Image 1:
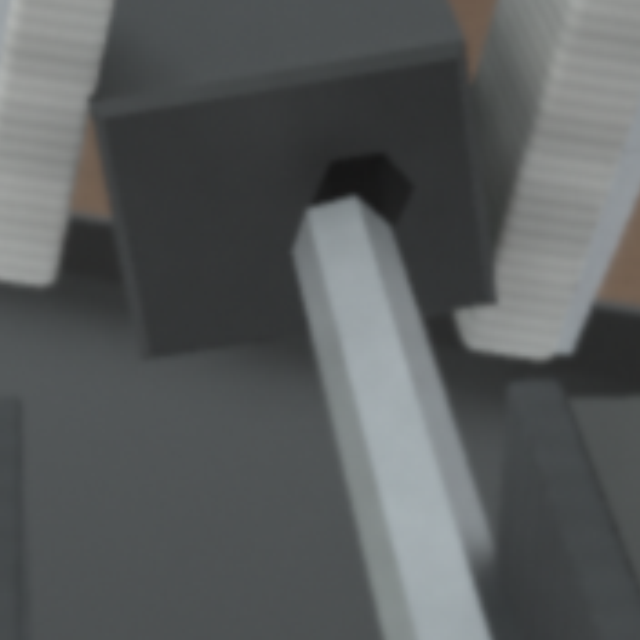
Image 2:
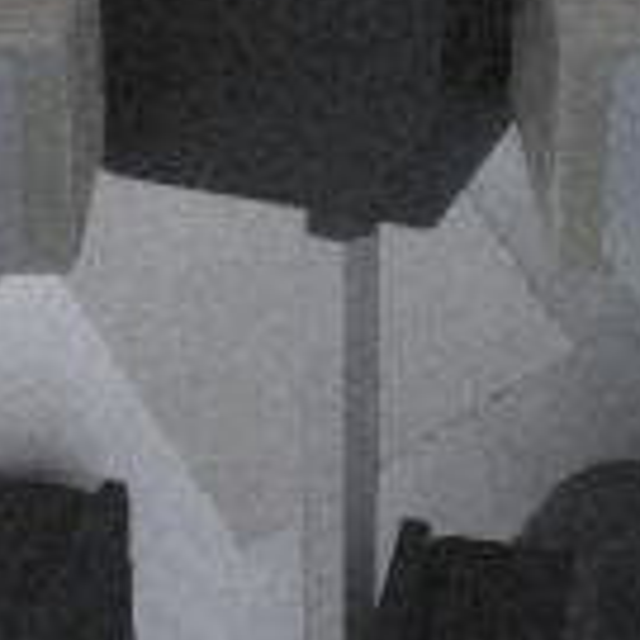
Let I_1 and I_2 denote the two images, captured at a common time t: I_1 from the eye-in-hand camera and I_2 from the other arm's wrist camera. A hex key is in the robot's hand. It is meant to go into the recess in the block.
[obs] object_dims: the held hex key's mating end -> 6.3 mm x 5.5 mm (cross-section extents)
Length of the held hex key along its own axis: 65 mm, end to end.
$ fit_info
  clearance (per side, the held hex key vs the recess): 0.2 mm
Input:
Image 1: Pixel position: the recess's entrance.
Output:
[362, 195]
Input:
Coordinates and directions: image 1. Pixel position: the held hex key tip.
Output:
[340, 236]
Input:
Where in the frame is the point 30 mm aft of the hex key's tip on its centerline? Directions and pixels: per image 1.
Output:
[425, 540]
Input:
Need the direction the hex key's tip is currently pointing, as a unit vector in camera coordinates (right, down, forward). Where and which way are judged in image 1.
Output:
[0.01, -0.42, 0.91]
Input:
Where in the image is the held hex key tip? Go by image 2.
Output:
[340, 218]
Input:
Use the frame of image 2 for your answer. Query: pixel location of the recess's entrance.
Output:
[369, 165]
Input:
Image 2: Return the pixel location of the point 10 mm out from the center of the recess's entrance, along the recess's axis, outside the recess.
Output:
[365, 291]
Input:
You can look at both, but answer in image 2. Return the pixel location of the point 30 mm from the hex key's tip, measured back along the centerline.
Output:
[339, 572]
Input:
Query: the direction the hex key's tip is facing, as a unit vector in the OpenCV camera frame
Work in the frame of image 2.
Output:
[0.00, -0.95, -0.30]
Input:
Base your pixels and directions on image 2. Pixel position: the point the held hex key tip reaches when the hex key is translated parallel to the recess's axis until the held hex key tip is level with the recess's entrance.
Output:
[341, 160]
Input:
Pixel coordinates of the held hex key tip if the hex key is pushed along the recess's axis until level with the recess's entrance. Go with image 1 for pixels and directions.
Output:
[331, 201]
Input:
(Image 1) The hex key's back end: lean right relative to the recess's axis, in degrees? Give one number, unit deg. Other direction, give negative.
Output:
0
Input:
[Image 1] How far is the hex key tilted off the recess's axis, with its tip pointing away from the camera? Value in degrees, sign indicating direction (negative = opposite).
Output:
-1
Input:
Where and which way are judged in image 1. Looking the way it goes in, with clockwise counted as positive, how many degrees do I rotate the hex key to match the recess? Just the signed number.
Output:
+6
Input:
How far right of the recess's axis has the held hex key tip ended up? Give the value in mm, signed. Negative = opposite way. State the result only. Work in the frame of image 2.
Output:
-2.0
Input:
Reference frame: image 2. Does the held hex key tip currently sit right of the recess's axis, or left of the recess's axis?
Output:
left
